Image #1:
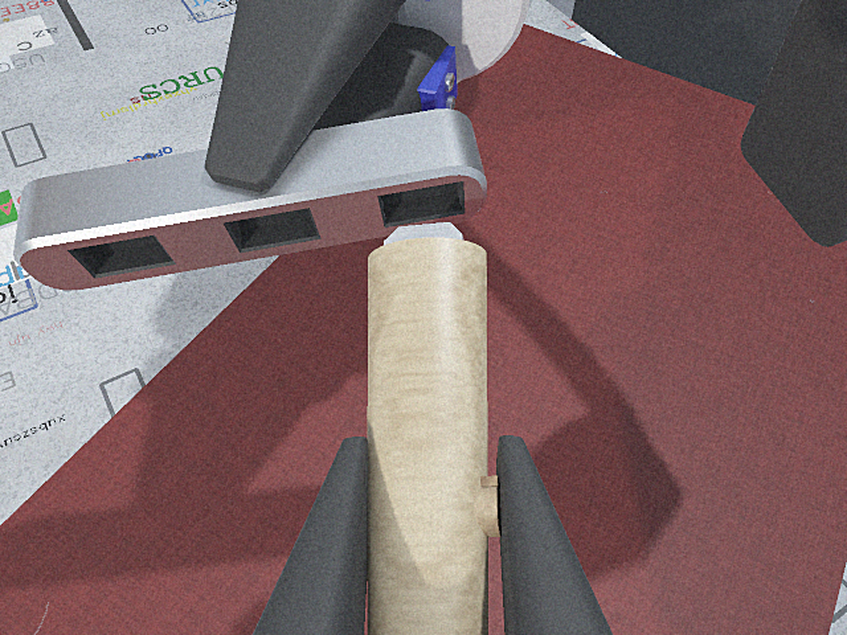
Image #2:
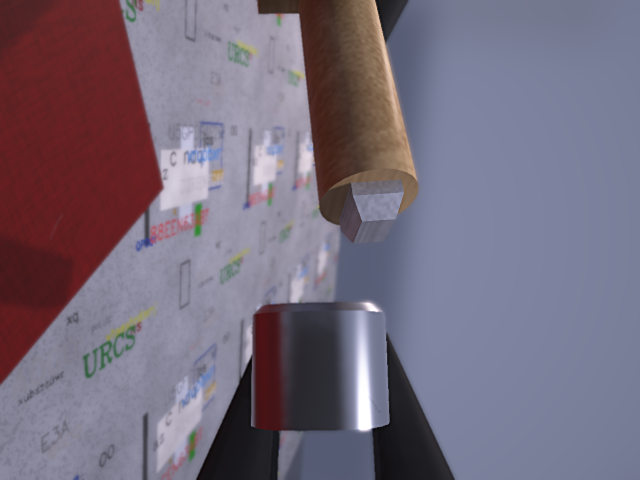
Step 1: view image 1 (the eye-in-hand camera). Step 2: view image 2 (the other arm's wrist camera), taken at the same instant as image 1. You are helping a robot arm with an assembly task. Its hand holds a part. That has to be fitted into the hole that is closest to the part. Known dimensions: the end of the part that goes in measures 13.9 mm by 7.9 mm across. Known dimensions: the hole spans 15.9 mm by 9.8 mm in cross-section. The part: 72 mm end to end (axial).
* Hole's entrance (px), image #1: [422, 205]
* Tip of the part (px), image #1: [426, 231]
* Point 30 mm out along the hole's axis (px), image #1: [448, 337]
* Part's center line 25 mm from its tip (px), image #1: [427, 362]
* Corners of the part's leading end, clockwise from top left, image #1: [398, 226], [449, 221], [454, 235], [405, 239]
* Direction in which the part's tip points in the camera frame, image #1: [0.00, -0.93, 0.37]
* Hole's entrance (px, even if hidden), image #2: [322, 308]
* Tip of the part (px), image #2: [373, 232]
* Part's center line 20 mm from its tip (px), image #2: [355, 126]
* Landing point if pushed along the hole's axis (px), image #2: [376, 307]
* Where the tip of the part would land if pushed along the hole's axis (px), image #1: [416, 179]
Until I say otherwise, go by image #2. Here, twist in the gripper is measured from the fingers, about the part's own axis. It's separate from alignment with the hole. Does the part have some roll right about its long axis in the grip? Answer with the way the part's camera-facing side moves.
Yes
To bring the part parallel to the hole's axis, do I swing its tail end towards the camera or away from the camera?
Towards
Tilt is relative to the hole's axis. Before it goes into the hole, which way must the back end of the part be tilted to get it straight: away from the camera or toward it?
The back end must be tilted 9° toward the camera.
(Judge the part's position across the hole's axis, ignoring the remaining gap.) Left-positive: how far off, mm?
-8 mm
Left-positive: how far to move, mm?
8 mm
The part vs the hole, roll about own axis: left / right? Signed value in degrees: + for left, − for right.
-8
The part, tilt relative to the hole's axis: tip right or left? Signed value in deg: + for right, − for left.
6
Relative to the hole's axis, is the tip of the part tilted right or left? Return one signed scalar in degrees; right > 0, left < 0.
6
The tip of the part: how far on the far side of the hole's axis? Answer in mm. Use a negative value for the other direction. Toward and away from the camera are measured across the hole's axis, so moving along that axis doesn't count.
1
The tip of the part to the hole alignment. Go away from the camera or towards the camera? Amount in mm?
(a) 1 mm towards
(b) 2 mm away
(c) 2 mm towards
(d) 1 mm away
a
